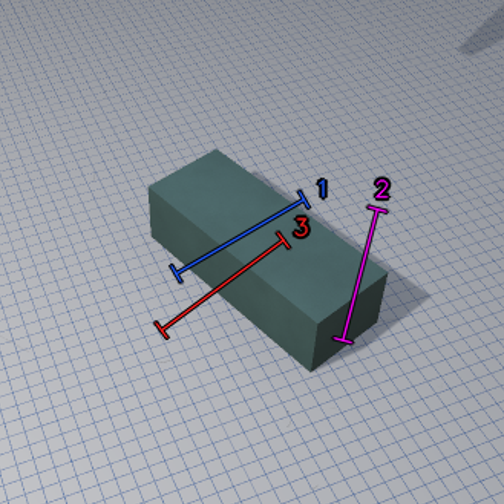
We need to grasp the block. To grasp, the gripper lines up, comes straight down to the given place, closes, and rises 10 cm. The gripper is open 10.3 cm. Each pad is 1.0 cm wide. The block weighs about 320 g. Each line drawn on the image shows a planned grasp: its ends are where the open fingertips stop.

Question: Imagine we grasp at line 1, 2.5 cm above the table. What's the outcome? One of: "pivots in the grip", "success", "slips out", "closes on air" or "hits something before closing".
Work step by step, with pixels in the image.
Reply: Open fingertips: (176, 273) and (303, 199)
Way in: clear.
The fingers overlap it by 1.8 cm from their tips.
Width at the pads: 5.6 cm
Once gripped, the pads press on it head-on.
Weight: about 320 g
Center of mass: (260, 253), 1.6 cm horizontally from the middle of where it's gripped
The pads can hold that.
Answer: success
